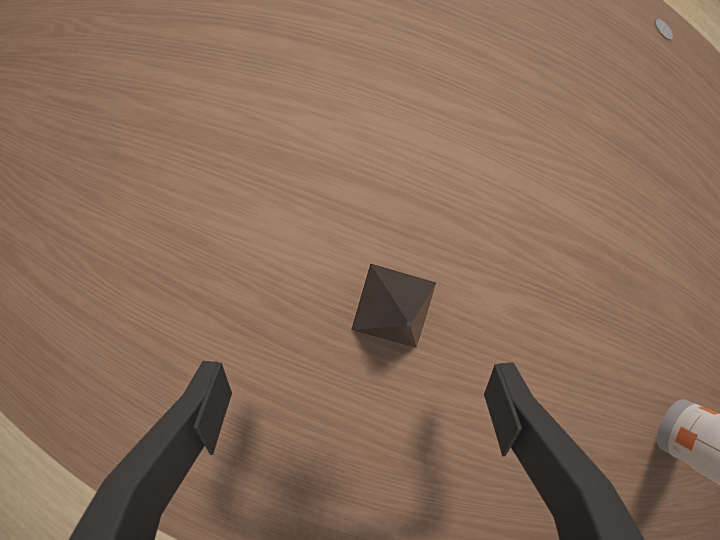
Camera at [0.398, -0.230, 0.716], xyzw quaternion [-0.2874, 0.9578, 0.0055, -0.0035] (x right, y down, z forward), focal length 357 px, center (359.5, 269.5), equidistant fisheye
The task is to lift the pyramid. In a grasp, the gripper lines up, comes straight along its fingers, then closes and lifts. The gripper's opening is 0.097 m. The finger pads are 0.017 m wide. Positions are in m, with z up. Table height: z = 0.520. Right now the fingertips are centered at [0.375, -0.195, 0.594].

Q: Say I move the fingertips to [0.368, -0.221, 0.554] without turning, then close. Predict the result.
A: It's held firmly, and lifts cleanly.

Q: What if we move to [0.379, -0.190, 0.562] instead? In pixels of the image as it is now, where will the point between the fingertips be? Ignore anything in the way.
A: [344, 364]

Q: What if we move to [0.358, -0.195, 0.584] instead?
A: [394, 397]

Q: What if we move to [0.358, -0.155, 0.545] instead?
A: [342, 429]
